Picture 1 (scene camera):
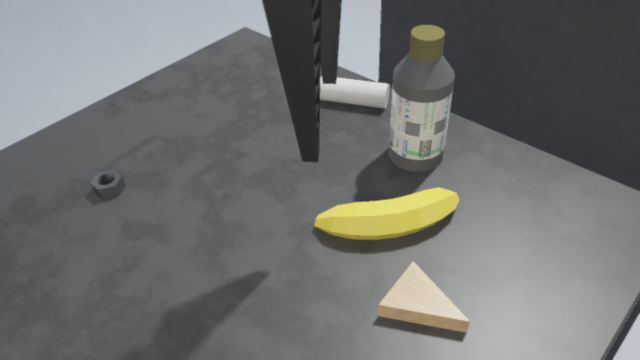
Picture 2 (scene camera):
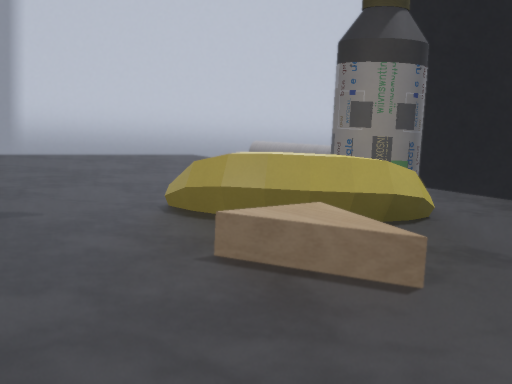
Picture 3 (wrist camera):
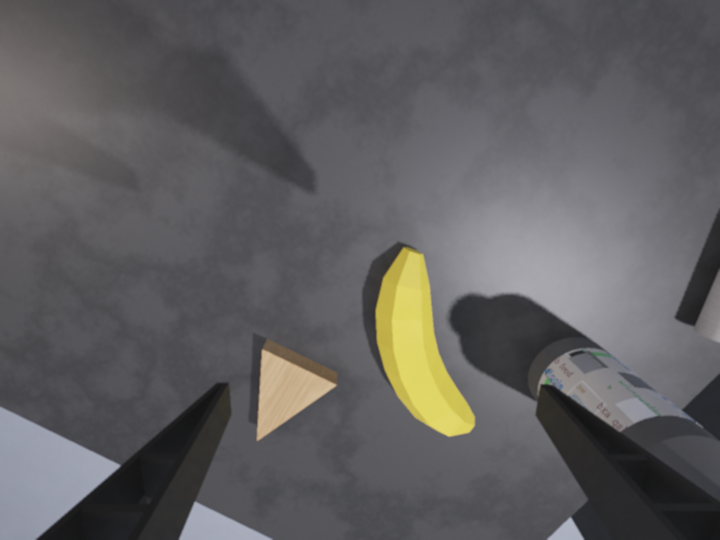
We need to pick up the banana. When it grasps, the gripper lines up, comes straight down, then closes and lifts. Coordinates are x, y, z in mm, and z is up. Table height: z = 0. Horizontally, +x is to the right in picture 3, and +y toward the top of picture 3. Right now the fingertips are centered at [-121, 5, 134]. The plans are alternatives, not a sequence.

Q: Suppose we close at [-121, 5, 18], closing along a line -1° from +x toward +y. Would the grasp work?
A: No.

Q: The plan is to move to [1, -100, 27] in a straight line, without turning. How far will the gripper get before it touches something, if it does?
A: About 97 mm

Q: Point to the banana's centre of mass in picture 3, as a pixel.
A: [419, 358]

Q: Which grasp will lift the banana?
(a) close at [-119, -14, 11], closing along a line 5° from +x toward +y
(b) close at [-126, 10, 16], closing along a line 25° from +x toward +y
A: (a)

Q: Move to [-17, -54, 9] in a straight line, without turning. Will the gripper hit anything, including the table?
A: Yes.

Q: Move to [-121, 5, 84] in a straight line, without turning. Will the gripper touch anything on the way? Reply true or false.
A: false

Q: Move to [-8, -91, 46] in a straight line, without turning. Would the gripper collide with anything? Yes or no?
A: Yes
